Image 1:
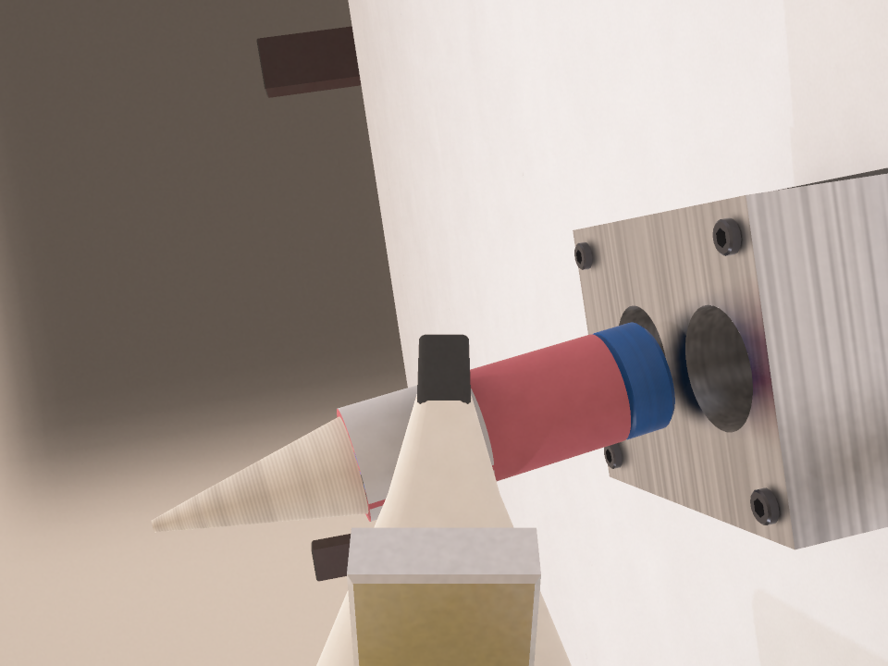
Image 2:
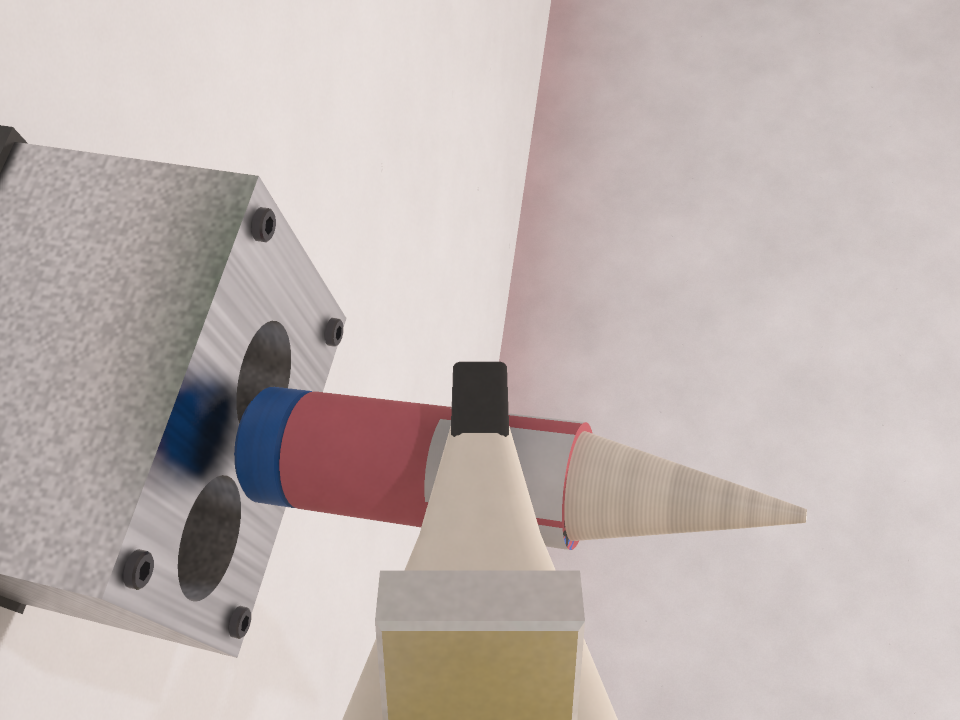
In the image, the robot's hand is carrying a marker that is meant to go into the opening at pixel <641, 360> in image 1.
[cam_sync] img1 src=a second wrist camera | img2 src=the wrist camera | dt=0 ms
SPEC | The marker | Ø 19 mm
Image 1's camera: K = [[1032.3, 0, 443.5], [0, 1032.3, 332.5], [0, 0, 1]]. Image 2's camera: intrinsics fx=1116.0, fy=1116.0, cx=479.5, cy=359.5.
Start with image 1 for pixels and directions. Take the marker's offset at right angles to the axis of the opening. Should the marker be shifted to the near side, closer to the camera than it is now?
No
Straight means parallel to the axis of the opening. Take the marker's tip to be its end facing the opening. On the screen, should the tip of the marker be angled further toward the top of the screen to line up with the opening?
No
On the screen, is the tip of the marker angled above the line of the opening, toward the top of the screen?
Yes
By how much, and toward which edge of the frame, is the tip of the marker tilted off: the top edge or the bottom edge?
5.8° toward the top edge
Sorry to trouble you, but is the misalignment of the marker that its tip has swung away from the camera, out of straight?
No
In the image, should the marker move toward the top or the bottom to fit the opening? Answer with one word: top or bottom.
top
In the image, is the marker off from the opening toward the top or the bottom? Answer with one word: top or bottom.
bottom
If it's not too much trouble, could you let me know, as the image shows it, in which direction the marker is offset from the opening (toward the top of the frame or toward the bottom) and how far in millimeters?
Toward the bottom of the frame, 2.7 mm
